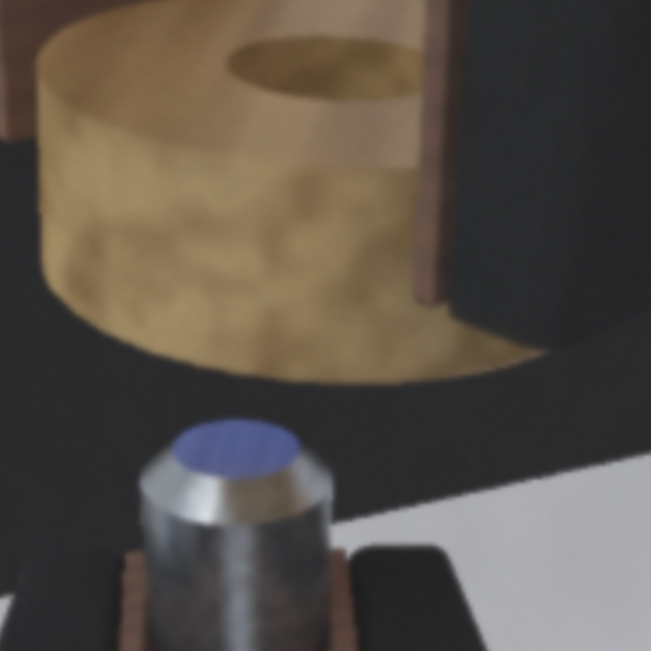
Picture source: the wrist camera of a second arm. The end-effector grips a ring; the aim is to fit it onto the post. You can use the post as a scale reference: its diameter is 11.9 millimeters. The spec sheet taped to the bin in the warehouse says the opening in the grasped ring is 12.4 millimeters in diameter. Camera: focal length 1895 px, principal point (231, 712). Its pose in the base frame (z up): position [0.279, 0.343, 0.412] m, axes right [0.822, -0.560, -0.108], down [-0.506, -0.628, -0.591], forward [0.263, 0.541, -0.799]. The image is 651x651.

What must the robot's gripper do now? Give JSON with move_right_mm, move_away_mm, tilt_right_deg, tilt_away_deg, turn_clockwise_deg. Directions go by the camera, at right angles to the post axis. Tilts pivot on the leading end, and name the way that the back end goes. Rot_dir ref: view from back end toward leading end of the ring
{"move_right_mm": -5.3, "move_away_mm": -1.2, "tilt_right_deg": -3, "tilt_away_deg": 0, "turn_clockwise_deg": 0}

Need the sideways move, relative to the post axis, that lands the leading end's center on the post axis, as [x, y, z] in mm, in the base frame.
[-5.0, 2.1, 0.9]

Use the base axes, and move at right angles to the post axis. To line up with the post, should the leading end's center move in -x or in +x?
-x

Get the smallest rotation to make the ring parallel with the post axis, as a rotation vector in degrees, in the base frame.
[-1, -2, 1]

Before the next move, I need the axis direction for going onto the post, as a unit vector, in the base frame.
[-0.25, -0.21, -0.94]
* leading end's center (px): (325, 264)
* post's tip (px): (236, 448)
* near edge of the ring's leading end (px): (331, 385)
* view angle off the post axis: 63°
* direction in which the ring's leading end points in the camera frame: [-0.03, 0.82, 0.57]
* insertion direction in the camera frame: [0.01, 0.82, 0.57]

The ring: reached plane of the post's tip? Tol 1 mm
no
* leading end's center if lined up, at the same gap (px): (233, 273)
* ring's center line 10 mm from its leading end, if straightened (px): (327, 92)
